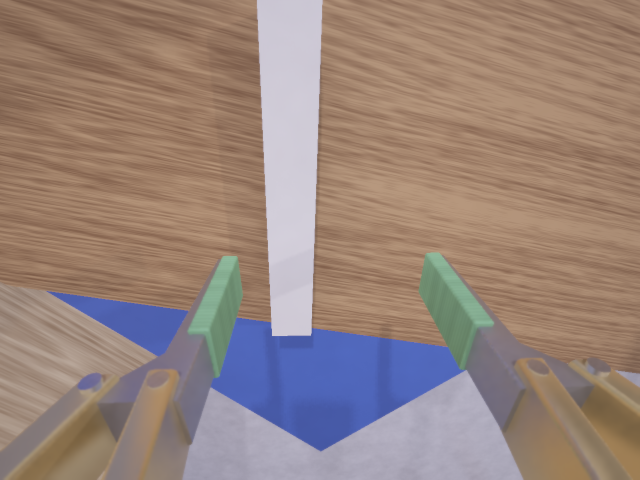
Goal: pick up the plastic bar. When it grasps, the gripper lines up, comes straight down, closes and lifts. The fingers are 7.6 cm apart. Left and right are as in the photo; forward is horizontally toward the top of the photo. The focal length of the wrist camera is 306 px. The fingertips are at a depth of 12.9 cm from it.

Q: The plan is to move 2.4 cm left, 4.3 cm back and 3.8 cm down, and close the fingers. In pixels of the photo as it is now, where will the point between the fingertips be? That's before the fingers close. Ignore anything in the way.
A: (286, 300)

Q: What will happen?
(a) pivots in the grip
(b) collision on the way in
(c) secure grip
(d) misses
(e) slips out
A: d

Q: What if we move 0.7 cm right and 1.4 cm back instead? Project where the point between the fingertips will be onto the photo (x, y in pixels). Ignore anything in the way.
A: (347, 300)

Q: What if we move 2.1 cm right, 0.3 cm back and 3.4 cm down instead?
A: (367, 241)

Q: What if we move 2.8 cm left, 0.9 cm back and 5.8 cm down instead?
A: (278, 234)

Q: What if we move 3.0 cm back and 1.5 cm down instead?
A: (328, 307)

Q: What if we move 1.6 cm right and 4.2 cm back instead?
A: (363, 345)

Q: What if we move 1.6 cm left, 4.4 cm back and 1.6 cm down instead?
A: (297, 328)

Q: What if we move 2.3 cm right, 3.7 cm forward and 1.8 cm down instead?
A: (385, 175)

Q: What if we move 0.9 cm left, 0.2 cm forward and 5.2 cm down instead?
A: (308, 221)
